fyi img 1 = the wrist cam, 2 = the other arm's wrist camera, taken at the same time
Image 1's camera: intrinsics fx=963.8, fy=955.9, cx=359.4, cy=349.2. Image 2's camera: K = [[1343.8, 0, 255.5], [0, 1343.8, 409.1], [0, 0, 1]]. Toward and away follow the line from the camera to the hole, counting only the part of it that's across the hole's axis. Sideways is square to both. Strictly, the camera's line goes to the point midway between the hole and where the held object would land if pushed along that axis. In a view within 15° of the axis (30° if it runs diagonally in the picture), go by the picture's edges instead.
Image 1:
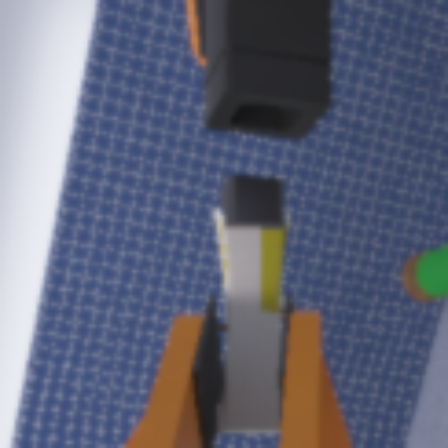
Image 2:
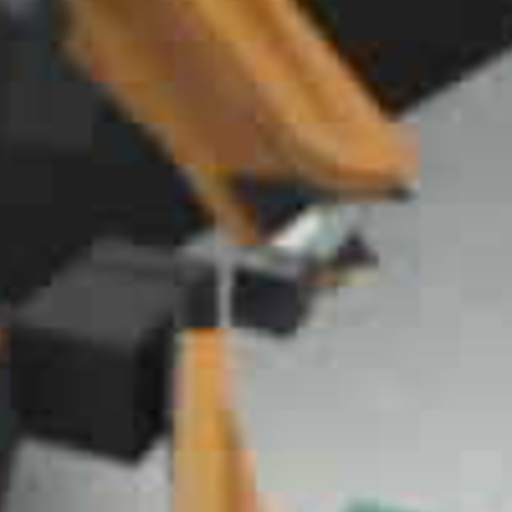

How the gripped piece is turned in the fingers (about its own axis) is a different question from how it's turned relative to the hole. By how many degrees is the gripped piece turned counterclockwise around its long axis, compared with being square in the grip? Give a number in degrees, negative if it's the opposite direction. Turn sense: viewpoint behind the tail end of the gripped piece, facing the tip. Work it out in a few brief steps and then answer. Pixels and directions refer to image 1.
Across its tip, its midline runs from (224, 182) to (279, 186)
Square in the fingers, that would run from (224, 185) to (280, 184)
So it's rolled about 15° clockwise
So: -15
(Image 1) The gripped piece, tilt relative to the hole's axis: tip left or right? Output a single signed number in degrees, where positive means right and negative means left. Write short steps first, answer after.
Tip at (252, 184)
30 mm back along its center line: (253, 356)
If it were straight, that would be at (251, 357)
The difference has a component of 2.3 px right
At about 6.02 px/mm, that's 2.3 / 6.02 = 0.4 mm
Its tail end leans asin(0.4 / 30) = 1° that way, so its tip points left
So: -1
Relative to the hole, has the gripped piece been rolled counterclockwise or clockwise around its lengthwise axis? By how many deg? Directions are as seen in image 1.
Counterclockwise, 5°
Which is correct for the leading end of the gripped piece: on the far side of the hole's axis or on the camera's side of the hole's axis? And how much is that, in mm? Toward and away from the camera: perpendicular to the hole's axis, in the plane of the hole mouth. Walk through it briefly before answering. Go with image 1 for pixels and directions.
Image 1: tip at (252, 184), hole at (266, 117)
Image 2: tip at (262, 303), hole at (159, 308)
Let g be the gap along the axis, d the offset away from image 1's camera, and s the offset to the right in image 1
s ≈ -2.3 mm
In image 1 it looks 11.3 mm out along the axis: 0.93 g + 0.36 d = 11.3
In image 2 it looks 9.2 mm across the axis (right is positive): 0.91 d + 0.42 s = 9.2
Solving: g = 7.8 mm, d = 11.2 mm
So: Far side, 11.2 mm
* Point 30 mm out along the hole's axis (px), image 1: (265, 299)
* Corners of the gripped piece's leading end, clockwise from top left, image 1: (227, 174), (285, 177), (274, 194), (220, 191)
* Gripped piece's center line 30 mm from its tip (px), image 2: (335, 217)
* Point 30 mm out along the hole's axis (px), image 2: (247, 219)
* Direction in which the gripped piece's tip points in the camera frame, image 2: [-0.37, 0.50, -0.78]
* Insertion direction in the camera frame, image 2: [-0.38, 0.50, -0.77]
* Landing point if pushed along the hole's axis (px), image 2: (239, 330)
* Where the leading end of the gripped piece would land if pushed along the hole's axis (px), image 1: (252, 140)
